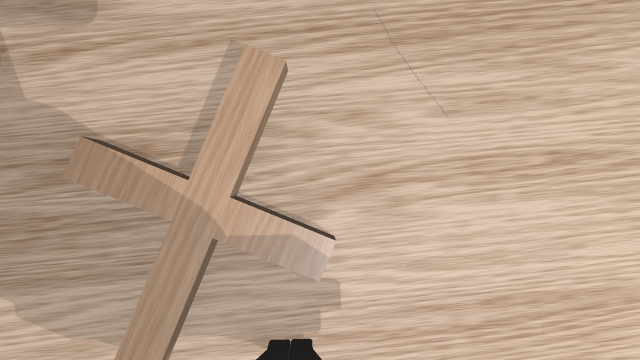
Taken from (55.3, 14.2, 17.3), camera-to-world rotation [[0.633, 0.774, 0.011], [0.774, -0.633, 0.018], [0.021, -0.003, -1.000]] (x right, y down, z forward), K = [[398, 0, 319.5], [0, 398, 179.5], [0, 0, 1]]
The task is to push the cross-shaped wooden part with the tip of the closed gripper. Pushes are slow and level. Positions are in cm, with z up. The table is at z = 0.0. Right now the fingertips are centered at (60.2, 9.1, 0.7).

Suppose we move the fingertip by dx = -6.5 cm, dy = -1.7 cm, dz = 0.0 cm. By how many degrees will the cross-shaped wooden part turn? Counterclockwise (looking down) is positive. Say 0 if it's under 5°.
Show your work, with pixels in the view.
The push goes from (290, 349) to (160, 254).
In the view, it goes mostly left.
The center of mass is at (205, 207).
The push's line passes below the center of mass.
Pushing left, below the center of mass, turns it clockwise.
Answer: -23

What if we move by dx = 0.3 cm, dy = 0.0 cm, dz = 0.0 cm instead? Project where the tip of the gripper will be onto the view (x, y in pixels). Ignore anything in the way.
(294, 353)

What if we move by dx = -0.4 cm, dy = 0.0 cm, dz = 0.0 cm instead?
(284, 341)

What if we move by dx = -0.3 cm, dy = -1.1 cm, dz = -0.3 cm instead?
(266, 356)

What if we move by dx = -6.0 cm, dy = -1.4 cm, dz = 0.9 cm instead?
(163, 264)
